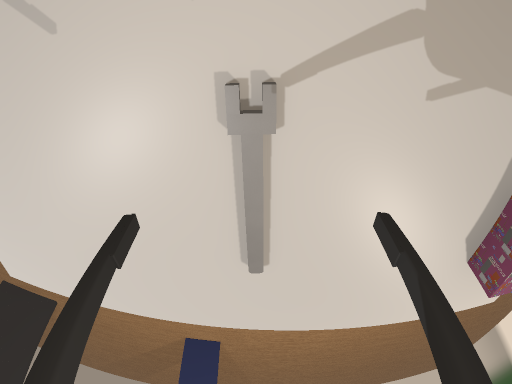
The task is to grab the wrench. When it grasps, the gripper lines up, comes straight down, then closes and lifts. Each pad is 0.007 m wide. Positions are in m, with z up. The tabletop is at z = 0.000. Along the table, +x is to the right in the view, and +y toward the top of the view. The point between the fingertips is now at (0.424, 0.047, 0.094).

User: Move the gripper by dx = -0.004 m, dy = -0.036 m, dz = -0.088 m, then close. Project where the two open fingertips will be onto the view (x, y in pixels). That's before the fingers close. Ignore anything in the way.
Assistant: (187, 182) and (313, 181)

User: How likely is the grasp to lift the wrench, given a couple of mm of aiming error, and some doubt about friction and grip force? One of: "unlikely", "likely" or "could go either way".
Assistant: could go either way

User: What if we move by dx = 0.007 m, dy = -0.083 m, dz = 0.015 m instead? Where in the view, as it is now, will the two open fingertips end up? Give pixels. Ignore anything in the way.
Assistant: (186, 345) and (347, 342)

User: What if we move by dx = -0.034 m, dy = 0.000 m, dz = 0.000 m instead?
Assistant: (73, 217) and (290, 220)

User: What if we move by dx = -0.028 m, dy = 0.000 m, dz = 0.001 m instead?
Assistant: (82, 219) and (306, 221)

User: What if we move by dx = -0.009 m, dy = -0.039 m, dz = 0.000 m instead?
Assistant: (143, 279) and (333, 281)
